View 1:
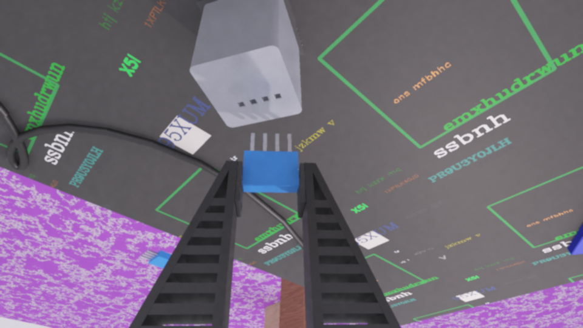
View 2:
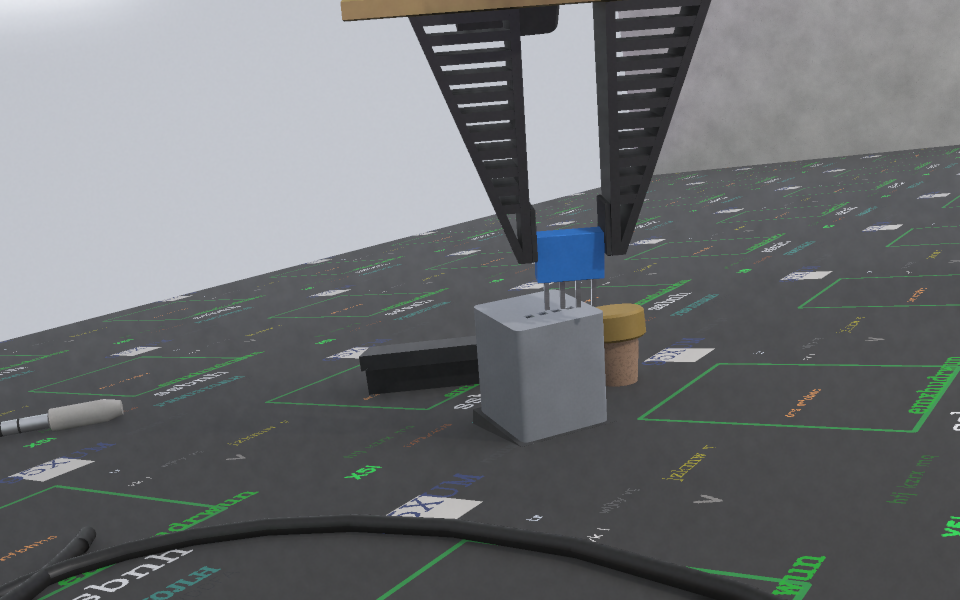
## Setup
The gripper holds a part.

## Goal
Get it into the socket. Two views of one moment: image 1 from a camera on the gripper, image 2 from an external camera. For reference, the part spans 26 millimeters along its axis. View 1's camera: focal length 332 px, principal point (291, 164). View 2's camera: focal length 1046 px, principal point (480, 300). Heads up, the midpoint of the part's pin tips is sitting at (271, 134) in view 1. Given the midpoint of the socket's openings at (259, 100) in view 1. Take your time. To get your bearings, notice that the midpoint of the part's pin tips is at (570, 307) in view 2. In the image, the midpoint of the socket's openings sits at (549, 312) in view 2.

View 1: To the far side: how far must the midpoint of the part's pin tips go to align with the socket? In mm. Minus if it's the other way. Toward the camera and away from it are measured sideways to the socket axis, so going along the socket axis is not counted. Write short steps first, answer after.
View 1: tip at (271, 134), socket at (259, 100)
View 2: tip at (570, 307), socket at (549, 312)
Let g be the gap along the axis, d the offset away from view 1's camera, and s the offset to the right in view 1
s ≈ 5.3 mm
In view 1 it looks 13.5 mm out along the axis: 0.71 g + 0.7 d - 0.02 s = 13.5
In view 2 it looks 1.1 mm out along the axis: 0.95 g - 0.3 d + 0.04 s = 1.1
Solving: g = 5.4 mm, d = 14.0 mm
Final answer: -14.0
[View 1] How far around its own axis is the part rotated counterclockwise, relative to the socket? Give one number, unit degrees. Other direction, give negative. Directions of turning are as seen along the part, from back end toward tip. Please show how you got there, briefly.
Across its tip, its midline runs from (251, 133) to (291, 134)
Matched to the socket, that would run from (252, 137) to (290, 130)
So it's rolled about 20° clockwise
Final answer: -20
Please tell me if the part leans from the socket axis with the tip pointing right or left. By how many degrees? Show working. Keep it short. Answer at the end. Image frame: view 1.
Tip at (271, 134)
20 mm back along its center line: (270, 176)
If it were straight, that would be at (270, 174)
The difference has a component of 0.6 px right
At about 2.58 px/mm, that's 0.6 / 2.58 = 0.2 mm
Its back end leans asin(0.2 / 20) = 1° that way, so its tip points left
Final answer: left, 1 degree
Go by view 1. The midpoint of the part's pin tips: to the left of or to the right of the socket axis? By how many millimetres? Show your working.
Tip at (271, 134), socket at (259, 100)
Gap along the axis ≈ 5.4 mm
Pushed straight in, it lands at (271, 124)
Its miss has a component of 13.0 px right
Scale that way ≈ 2.44 px/mm
Offset = 13.0 / 2.44 = 5.3 mm
Final answer: right, 5.3 mm
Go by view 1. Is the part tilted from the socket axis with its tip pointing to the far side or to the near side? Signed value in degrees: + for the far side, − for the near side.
-4
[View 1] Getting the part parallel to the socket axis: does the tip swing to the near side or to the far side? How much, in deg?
far side, 4 degrees
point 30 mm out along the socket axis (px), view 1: (256, 163)
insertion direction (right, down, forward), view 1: [-0.02, -0.83, 0.56]
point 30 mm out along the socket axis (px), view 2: (544, 224)
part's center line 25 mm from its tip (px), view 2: (568, 233)
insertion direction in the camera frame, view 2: [0.07, 0.95, 0.29]
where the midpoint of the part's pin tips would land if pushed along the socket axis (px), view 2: (571, 323)
